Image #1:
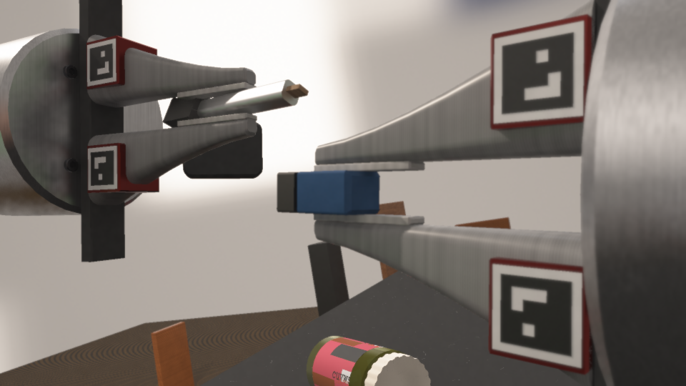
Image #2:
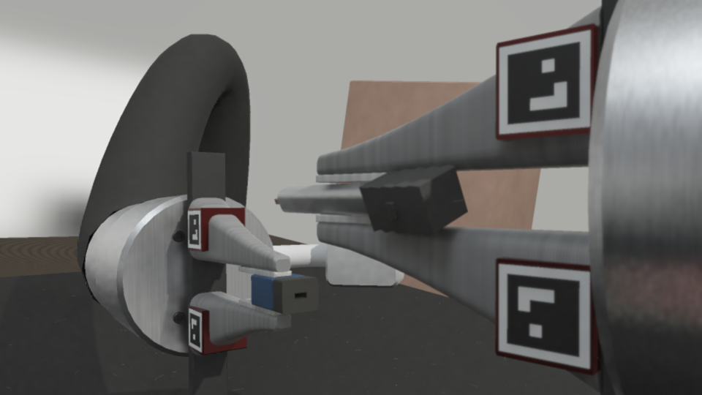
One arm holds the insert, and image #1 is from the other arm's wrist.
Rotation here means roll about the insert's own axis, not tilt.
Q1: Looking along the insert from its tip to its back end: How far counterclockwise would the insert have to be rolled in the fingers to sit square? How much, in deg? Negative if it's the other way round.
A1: +23

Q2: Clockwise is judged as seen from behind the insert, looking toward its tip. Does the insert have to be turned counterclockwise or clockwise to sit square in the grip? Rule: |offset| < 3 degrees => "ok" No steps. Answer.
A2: Clockwise

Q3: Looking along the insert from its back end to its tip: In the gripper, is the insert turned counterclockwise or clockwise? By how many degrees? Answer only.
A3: Counterclockwise, 23 degrees

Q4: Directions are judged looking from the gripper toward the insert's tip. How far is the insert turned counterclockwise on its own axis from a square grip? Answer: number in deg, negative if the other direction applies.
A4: +23
